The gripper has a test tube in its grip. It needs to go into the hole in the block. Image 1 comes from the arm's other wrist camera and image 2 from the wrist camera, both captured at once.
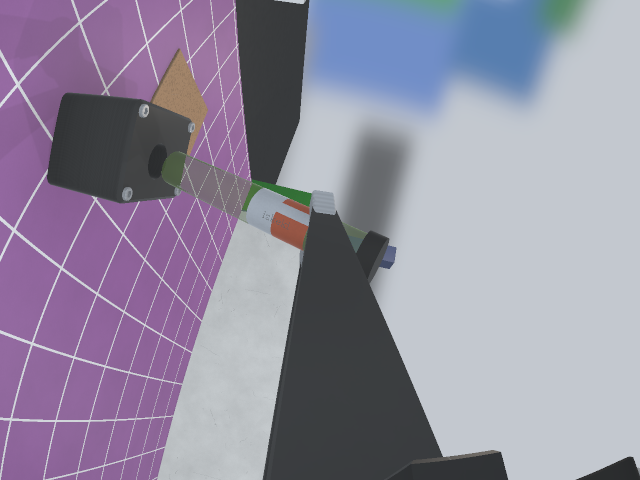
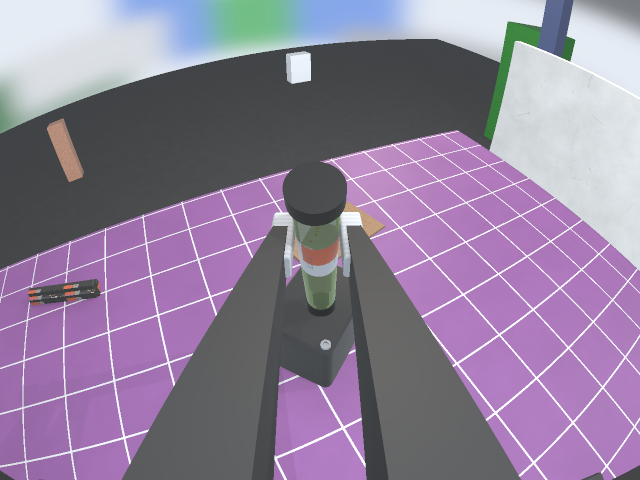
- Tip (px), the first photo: [173, 167]
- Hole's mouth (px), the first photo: [157, 161]
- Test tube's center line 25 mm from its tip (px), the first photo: [205, 182]
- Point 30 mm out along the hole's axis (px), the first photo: [205, 171]
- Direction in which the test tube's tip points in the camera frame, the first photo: [-0.87, -0.41, 0.28]
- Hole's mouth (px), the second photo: [320, 304]
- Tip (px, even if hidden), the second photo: [320, 296]
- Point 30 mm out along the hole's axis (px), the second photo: [320, 274]
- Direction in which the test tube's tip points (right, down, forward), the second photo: [0.01, 0.46, 0.89]
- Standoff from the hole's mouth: 11 mm
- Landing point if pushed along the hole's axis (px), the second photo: [321, 307]
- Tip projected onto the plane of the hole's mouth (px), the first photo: [155, 163]

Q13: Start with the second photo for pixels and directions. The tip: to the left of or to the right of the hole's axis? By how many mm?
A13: 0 mm

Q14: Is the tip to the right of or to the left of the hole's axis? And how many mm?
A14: 0 mm

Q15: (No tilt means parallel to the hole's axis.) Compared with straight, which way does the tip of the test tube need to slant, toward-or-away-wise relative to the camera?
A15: Toward the camera

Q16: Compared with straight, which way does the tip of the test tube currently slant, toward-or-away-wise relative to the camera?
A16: Away from the camera

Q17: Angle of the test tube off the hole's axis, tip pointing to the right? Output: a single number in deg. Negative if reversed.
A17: 1

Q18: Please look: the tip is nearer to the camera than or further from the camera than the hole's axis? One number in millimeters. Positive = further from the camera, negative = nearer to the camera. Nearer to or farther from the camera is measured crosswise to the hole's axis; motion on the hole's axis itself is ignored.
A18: -2

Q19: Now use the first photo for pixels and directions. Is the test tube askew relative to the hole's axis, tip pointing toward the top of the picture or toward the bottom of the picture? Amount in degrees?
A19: 9 deg up

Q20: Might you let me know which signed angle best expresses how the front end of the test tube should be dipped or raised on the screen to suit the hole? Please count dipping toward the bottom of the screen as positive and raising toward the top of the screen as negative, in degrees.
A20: +9°
